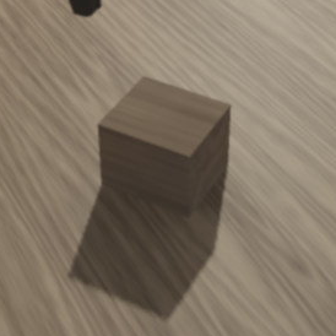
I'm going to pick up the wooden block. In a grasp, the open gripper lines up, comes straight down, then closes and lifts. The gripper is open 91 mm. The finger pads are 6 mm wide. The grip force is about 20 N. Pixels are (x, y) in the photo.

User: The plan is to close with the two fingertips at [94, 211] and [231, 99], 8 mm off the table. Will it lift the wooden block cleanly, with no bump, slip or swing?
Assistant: Yes
